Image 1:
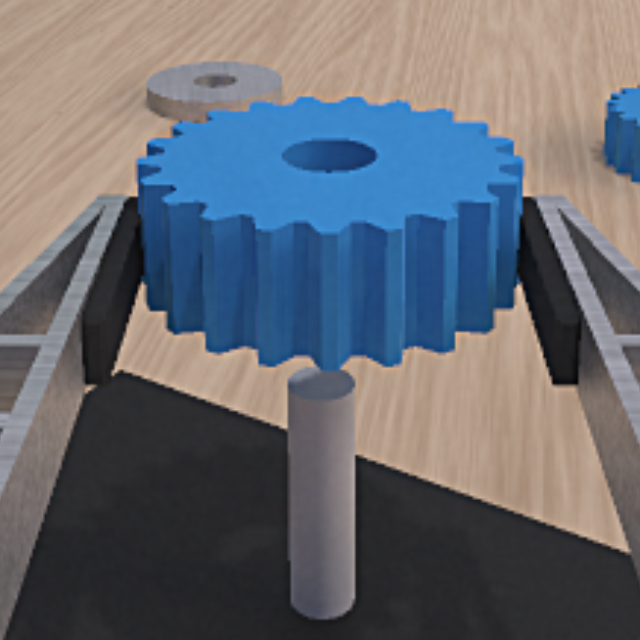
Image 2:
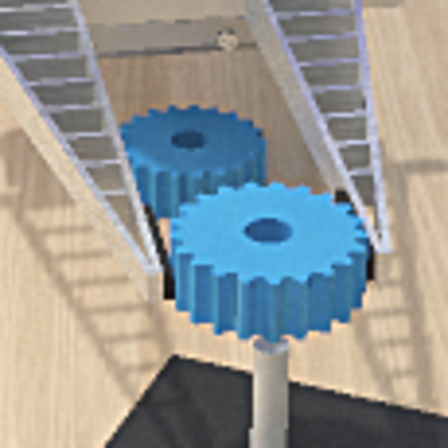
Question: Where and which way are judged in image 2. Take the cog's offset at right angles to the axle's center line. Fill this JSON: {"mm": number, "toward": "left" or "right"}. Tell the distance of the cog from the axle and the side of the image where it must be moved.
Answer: {"mm": 1, "toward": "right"}
